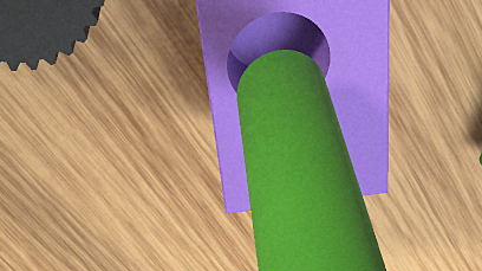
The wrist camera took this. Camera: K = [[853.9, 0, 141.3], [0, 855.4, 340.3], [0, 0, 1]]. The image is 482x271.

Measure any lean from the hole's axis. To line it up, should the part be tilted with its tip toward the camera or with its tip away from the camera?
Tilt it 2° with its tip toward the camera.

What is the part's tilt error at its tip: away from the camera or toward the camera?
The tip is off by 2° away from the camera.

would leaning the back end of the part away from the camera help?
yes
